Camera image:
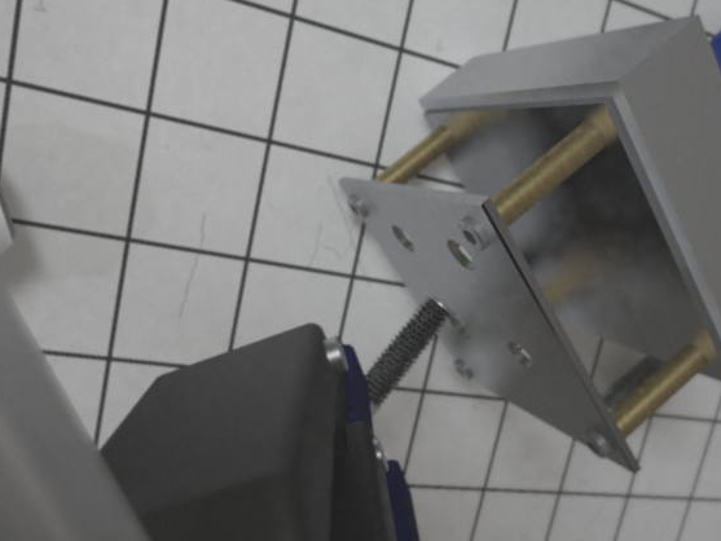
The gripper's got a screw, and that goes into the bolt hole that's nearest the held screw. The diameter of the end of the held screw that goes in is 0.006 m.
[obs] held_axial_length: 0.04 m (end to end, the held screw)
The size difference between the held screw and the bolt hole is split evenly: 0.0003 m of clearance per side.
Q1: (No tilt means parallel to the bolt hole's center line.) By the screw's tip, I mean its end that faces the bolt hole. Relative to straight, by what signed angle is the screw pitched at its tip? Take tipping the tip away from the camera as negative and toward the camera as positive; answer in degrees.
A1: +16.6°
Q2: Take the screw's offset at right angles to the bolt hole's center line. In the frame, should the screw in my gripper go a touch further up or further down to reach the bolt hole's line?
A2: up
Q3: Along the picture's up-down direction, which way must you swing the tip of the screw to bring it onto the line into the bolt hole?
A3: Downward
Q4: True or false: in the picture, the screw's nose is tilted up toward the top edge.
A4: True
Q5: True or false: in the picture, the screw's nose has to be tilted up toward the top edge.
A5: False
